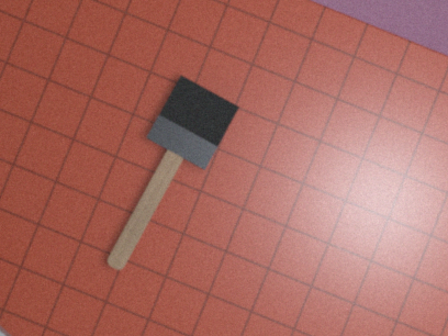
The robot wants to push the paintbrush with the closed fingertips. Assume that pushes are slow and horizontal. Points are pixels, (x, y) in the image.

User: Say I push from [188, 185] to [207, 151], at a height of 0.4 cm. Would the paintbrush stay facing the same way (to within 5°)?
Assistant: No
